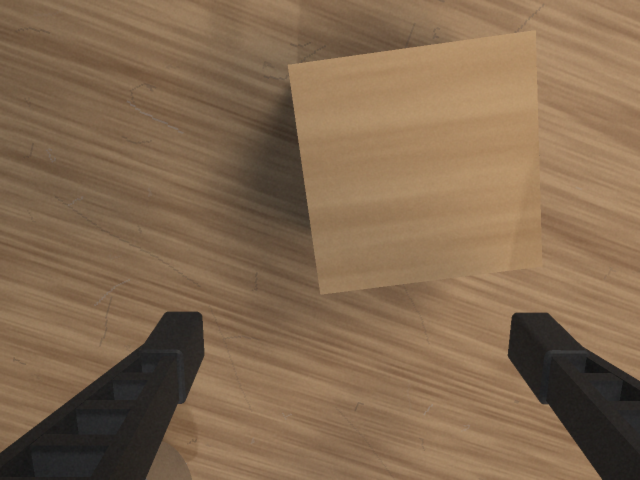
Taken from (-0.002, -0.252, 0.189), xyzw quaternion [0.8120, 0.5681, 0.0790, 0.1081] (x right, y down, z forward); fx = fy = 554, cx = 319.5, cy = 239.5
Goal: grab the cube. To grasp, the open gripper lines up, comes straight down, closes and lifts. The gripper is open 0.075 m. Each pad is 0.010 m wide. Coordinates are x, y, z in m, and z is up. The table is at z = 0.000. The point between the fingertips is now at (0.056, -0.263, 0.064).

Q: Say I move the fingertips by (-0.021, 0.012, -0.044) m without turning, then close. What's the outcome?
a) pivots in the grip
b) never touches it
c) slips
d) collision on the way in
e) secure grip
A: d

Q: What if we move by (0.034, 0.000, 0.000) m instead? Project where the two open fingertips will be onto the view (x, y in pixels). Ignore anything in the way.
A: (254, 446) and (541, 446)

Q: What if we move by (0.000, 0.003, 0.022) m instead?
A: (195, 375) and (556, 376)

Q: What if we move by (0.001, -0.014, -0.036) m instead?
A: (187, 302) and (428, 302)

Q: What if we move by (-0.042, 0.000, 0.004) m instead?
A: (123, 177) and (466, 178)
